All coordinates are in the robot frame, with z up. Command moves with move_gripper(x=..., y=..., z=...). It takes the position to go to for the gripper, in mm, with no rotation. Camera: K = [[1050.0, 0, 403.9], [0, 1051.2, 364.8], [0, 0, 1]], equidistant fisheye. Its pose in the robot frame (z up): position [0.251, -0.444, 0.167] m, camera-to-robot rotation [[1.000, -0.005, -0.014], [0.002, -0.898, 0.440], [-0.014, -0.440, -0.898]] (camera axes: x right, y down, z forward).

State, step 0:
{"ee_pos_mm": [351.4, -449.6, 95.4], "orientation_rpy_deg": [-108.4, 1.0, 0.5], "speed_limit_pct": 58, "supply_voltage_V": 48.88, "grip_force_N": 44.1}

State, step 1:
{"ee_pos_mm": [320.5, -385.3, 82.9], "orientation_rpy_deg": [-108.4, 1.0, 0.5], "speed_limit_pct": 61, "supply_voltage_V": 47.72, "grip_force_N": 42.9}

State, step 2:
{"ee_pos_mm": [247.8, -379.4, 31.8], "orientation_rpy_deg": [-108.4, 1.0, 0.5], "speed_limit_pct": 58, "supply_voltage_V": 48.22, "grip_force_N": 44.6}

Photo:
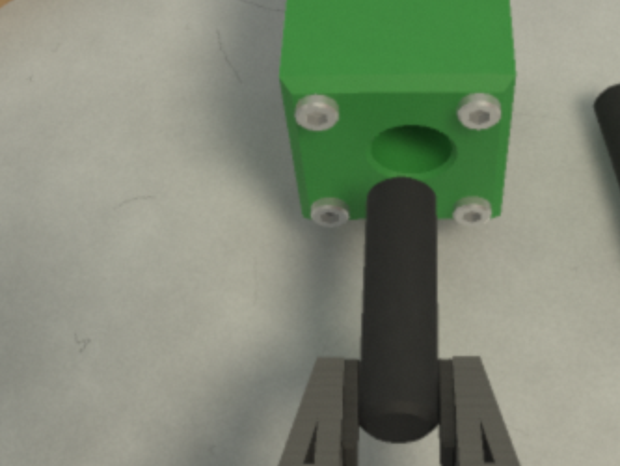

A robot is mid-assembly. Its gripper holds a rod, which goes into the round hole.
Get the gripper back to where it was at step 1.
move_gripper(x=320.5, y=-385.3, z=82.9)

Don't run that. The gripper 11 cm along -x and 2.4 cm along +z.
move_gripper(x=137.8, y=-379.4, z=55.8)

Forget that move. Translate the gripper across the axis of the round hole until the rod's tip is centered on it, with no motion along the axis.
move_gripper(x=249.4, y=-379.4, z=31.8)
